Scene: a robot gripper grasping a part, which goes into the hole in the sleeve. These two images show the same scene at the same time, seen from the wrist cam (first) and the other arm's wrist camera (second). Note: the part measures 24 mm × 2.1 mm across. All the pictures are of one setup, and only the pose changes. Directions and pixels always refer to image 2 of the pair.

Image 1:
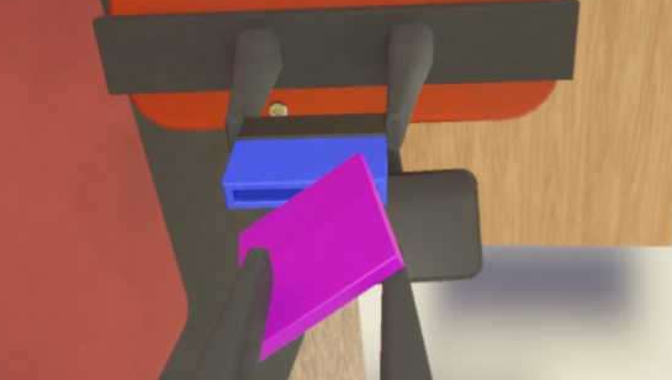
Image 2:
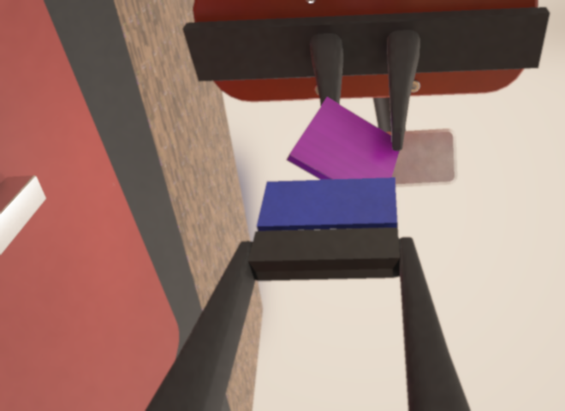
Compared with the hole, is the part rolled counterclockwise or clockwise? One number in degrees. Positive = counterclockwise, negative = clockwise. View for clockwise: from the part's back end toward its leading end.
31
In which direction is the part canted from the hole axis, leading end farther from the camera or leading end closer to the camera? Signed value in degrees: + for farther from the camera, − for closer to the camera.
-7
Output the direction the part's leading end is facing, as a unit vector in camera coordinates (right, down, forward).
[-0.20, 0.57, -0.80]

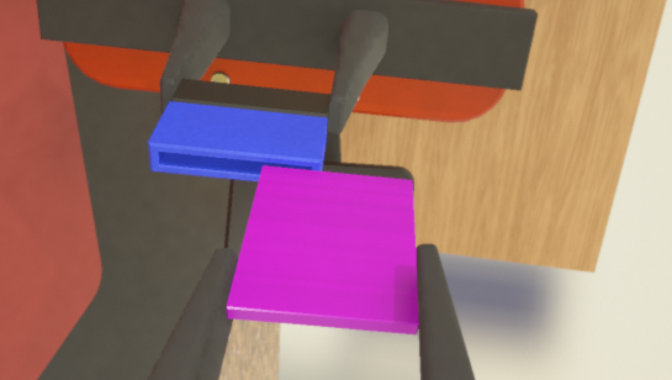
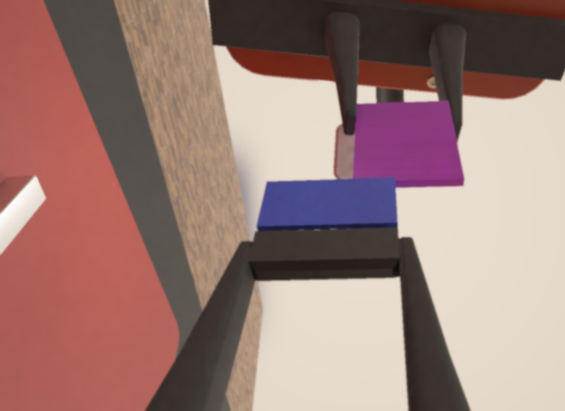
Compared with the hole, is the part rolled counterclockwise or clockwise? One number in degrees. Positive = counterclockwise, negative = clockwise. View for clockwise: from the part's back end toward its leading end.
0
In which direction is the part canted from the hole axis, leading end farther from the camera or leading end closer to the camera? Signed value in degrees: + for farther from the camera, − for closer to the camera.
0
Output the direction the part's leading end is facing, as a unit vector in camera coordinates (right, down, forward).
[-0.02, 0.68, -0.73]

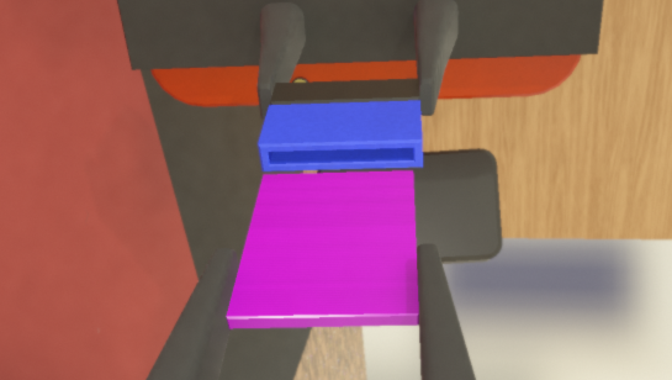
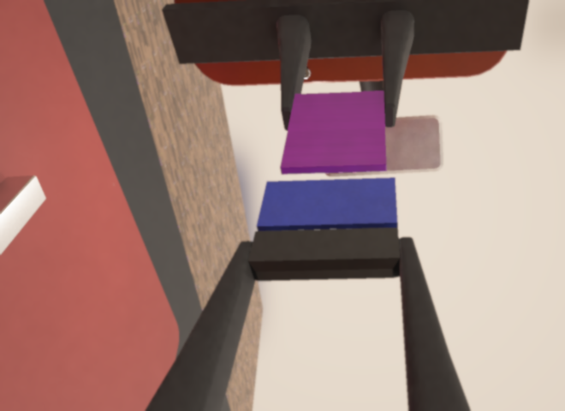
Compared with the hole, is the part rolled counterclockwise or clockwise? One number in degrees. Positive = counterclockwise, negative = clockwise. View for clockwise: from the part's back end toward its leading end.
0
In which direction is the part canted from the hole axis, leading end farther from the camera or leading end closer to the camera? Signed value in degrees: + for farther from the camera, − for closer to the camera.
0
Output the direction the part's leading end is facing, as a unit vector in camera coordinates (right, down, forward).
[-0.01, 0.69, -0.73]

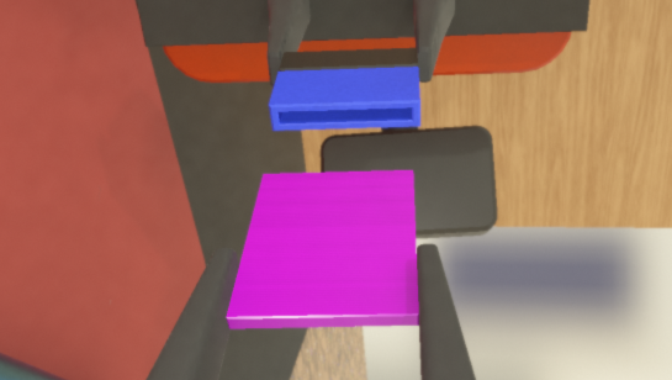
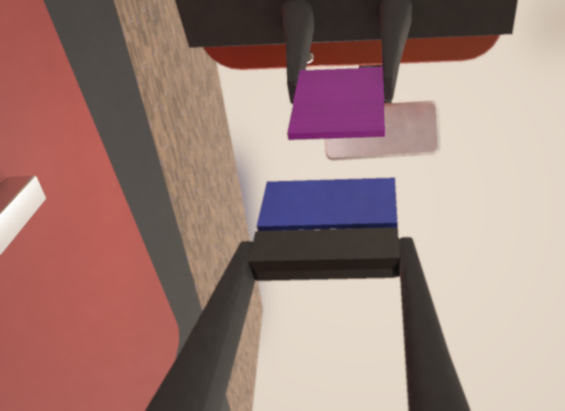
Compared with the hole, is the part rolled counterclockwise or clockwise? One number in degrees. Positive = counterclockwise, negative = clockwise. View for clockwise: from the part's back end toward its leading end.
0
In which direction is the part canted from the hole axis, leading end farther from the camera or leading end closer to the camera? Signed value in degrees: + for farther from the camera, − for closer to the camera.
0
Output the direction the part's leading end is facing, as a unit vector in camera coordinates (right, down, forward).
[-0.01, 0.69, -0.73]

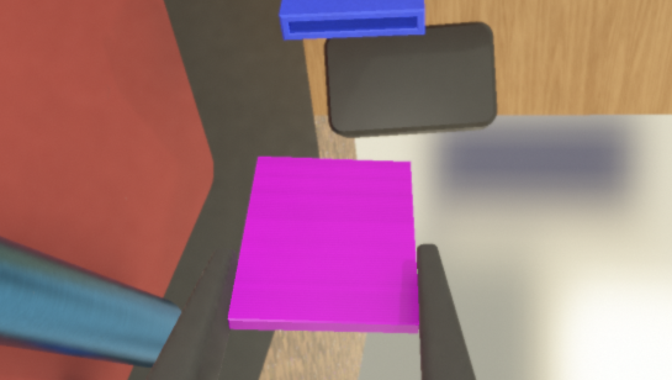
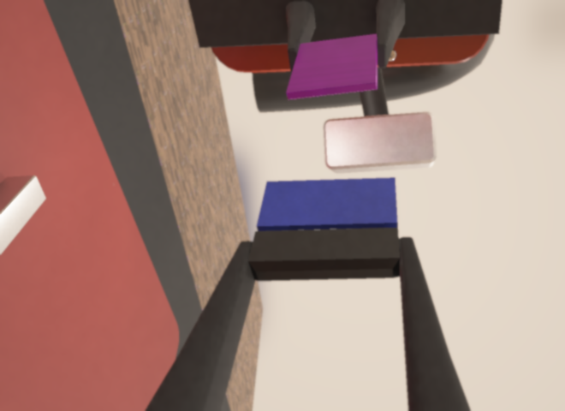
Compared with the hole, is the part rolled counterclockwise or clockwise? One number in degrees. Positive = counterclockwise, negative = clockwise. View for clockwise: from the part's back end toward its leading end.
-5
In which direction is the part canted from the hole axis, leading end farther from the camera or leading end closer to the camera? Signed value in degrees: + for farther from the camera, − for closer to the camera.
-2
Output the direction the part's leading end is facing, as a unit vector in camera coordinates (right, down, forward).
[-0.03, 0.66, -0.75]
